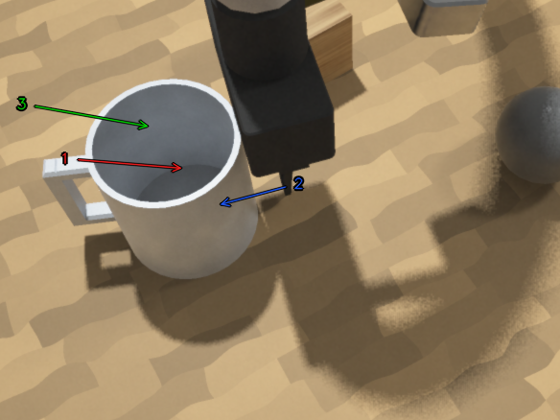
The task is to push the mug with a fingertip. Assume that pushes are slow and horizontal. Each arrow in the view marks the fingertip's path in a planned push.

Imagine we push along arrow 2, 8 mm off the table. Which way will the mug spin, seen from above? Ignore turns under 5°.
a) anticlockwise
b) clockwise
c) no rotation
c
